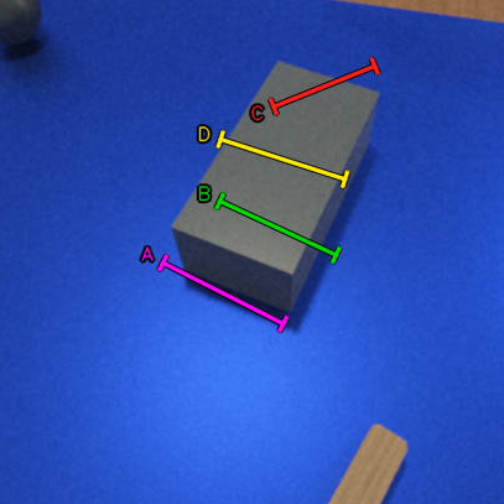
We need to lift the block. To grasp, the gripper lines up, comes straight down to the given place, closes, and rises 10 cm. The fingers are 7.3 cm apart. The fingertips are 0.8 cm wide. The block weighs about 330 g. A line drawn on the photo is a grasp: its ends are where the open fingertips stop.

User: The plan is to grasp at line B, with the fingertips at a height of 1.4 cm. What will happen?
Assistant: A finger hits the block on the way in.
